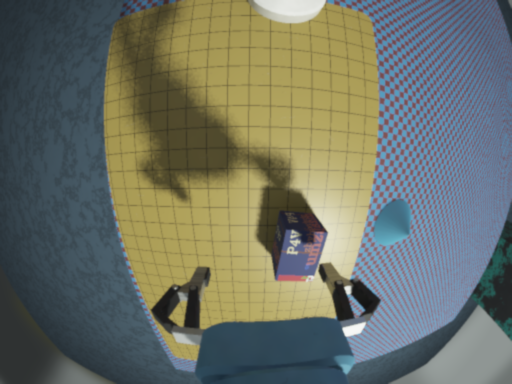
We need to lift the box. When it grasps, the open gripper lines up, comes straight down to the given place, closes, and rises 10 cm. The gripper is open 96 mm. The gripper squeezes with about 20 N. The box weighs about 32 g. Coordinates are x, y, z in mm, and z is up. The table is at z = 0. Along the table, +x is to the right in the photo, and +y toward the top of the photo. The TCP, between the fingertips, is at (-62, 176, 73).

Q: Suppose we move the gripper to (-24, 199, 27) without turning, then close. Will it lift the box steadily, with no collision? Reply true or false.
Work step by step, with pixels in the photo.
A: Open fingertips: (253, 224) and (341, 221)
Their height above the table: 27 mm
Way in: clear.
The fingers overlap it by 21 mm from their tips.
Width at the pads: 42 mm
Once gripped, the pads press on it head-on.
Weight: about 32 g
Center of mass: (296, 246), 30 mm horizontally from the middle of where it's gripped
The pads can hold that.
Answer: true
